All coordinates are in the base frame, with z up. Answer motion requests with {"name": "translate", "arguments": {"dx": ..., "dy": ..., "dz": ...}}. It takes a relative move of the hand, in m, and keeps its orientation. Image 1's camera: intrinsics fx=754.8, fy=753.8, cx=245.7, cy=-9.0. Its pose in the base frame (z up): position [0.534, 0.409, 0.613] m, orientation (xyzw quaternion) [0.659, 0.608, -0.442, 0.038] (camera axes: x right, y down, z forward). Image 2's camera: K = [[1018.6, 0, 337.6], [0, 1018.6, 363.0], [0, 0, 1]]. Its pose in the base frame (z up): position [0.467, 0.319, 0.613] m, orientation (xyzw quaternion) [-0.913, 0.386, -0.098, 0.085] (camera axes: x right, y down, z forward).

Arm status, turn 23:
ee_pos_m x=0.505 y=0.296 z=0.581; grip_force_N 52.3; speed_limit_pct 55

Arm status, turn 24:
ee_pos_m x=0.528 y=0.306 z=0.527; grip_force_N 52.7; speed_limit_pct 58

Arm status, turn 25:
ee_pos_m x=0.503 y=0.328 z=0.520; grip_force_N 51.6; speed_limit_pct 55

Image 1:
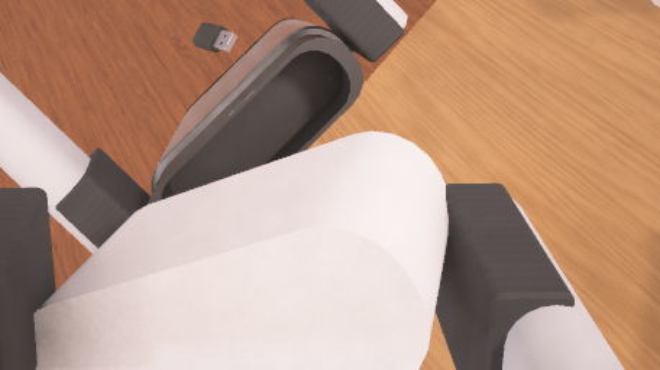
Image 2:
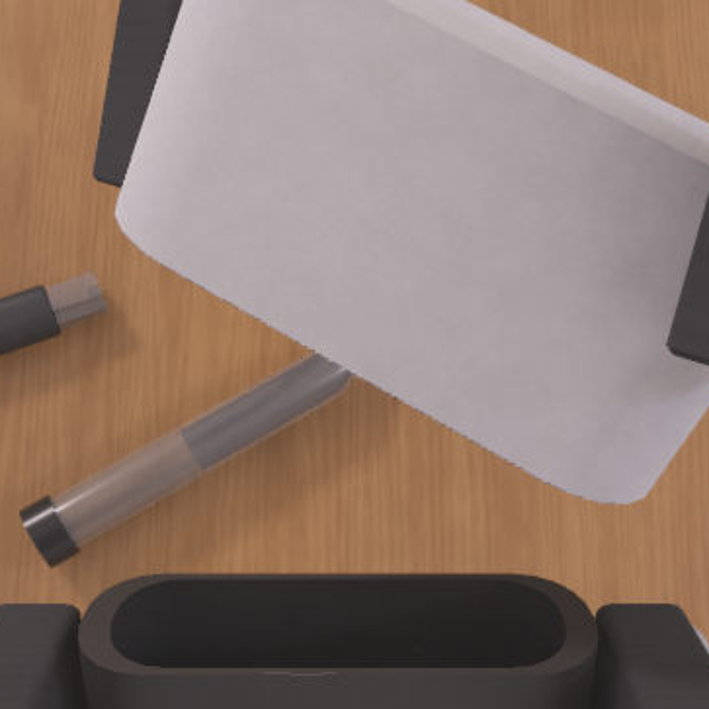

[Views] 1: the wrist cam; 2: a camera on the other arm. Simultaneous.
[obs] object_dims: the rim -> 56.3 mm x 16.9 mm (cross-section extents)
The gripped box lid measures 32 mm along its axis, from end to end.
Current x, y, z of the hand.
x=0.503 y=0.328 z=0.520
